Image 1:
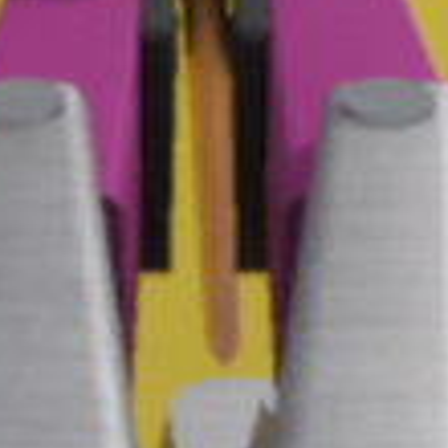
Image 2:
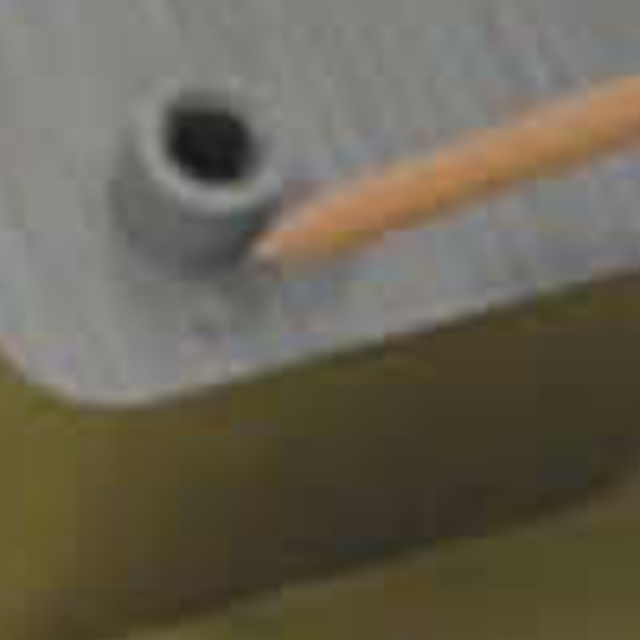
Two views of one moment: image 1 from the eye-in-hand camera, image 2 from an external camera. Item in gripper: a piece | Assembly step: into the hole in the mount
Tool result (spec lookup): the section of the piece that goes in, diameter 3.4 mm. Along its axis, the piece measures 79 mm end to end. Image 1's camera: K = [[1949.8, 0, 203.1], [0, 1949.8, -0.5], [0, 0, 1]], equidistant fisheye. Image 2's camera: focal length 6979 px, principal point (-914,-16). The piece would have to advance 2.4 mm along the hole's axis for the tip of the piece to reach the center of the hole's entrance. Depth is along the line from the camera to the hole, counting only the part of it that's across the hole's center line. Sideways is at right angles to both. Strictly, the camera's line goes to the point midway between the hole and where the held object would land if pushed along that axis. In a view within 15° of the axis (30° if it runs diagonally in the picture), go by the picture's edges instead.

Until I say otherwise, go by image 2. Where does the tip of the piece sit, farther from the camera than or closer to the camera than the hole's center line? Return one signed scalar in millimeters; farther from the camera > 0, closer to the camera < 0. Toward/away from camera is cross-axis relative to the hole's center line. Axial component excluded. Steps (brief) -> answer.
Image 2: lower end at (256,254), hole at (215,138)
Image 1: lower end at (225,367), hole at (309,401)
Let g be the gap along the axis, d the offset away from image 2's camera, and s the offset to the right in image 2
s ≈ 4.5 mm
In image 2 it looks -5.2 mm out along the axis: 0.51 g + 0.86 d - 0.01 s = -5.2
In image 1 it looks 1.1 mm out along the axis: 0.84 g - 0.18 d - 0.52 s = 1.1
Solving: g = 2.5 mm, d = -7.5 mm
Final answer: -7.5
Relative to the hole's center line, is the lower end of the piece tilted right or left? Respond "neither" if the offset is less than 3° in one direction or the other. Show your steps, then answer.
Lower end at (256,254)
20 mm back along its center line: (506,158)
If it were straight, that would be at (328,82)
The difference has a component of 195.5 px right
At about 19.03 px/mm, that's 195.5 / 19.03 = 10.3 mm
Its back end leans asin(10.3 / 20) = 31° that way, so its lower end points left
Final answer: Left
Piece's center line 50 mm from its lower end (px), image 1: (206,46)
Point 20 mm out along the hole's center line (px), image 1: (357,222)
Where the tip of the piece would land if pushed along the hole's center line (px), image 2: (248,274)
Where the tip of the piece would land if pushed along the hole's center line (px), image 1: (220,387)
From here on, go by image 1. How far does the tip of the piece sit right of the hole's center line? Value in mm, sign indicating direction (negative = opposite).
-8.5
